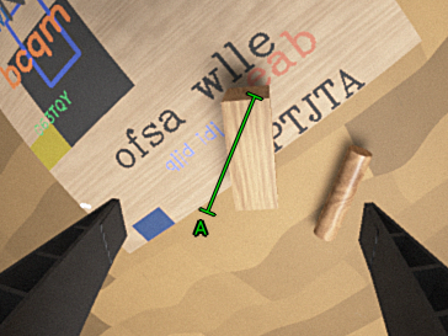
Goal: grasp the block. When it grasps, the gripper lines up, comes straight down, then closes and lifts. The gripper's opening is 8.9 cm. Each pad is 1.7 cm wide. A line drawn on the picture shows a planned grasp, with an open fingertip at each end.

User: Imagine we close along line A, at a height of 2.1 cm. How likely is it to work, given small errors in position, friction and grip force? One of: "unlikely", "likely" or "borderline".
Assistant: unlikely
